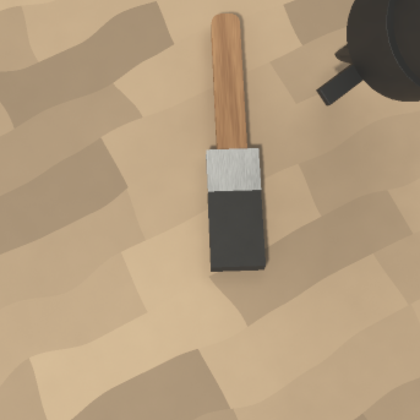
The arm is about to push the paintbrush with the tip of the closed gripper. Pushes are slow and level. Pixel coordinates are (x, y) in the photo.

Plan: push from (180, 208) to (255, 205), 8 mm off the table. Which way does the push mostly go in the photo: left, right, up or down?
right

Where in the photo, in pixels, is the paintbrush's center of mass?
(231, 151)

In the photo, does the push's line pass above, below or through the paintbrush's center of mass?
Below it

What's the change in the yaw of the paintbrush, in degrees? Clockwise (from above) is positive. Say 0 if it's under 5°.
-22
